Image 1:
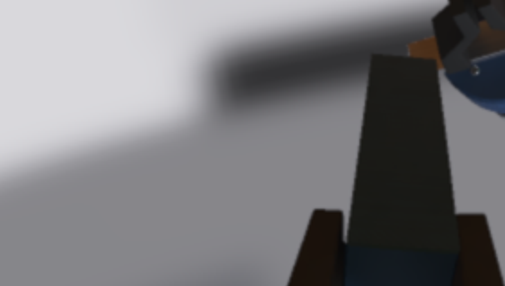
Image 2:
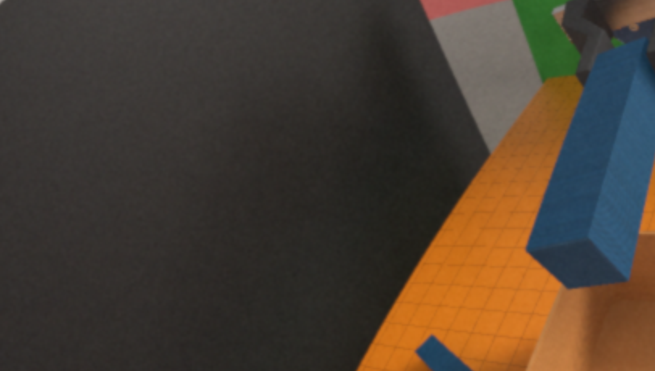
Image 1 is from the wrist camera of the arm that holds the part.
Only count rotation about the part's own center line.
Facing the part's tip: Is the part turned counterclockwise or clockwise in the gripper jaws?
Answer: counterclockwise
